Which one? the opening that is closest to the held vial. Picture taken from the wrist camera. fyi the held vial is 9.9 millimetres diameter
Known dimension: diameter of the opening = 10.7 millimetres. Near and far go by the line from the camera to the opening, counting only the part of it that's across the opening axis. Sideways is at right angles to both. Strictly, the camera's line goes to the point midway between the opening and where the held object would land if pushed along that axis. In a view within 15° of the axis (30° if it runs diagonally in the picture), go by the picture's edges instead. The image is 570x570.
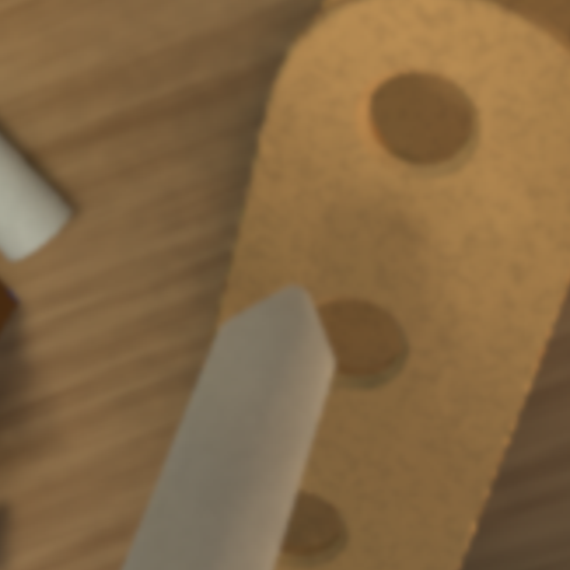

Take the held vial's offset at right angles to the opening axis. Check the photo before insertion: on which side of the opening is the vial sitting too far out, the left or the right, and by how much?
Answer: The left, 5.4 mm

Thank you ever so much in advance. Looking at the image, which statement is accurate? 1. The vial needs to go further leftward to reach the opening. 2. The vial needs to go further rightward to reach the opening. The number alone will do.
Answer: 2

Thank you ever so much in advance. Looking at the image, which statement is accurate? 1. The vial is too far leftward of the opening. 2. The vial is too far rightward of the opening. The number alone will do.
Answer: 1

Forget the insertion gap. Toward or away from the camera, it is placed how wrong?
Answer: Too far away from the camera
